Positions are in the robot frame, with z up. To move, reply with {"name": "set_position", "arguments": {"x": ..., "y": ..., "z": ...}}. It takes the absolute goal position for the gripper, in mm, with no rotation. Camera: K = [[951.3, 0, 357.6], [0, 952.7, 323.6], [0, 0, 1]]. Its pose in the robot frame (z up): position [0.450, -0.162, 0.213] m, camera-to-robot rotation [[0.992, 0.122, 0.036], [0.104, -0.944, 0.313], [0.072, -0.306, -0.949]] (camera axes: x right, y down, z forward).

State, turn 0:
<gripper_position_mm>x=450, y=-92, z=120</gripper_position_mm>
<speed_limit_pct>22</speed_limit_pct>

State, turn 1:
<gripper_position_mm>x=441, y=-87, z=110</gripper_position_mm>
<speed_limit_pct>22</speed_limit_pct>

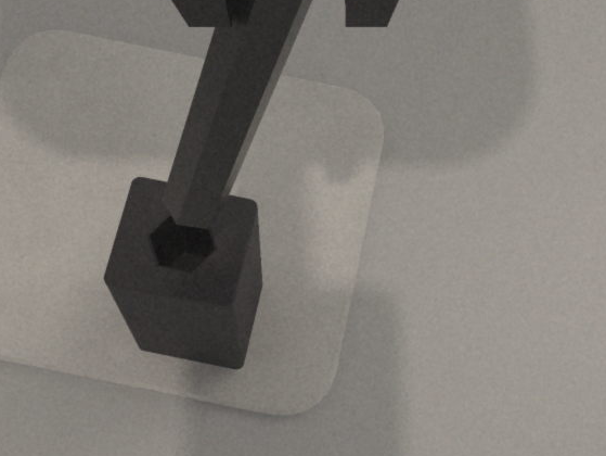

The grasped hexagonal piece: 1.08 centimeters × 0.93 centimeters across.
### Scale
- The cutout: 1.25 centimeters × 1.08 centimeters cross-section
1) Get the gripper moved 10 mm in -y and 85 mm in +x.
{"name": "set_position", "arguments": {"x": 526, "y": -97, "z": 110}}
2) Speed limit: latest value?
22%
